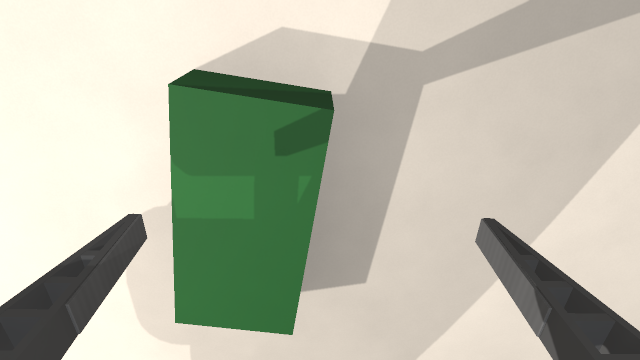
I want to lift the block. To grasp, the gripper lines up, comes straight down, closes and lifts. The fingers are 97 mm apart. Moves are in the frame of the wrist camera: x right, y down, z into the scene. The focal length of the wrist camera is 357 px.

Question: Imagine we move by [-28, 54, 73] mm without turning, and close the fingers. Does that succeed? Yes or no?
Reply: No

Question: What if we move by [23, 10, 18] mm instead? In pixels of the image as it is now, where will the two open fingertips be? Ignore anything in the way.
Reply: [240, 250] and [522, 253]

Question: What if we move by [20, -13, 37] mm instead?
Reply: [242, 181] and [487, 184]

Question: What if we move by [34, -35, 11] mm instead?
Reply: [269, 113] and [569, 118]

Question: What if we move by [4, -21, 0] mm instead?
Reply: [158, 153] and [491, 158]
